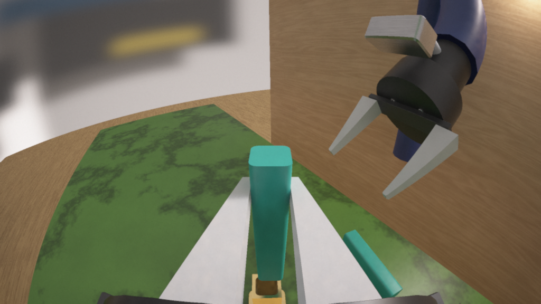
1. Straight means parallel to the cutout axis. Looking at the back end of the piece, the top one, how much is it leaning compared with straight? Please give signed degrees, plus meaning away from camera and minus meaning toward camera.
-2°

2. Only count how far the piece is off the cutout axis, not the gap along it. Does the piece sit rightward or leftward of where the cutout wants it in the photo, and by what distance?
Rightward, 3.7 mm
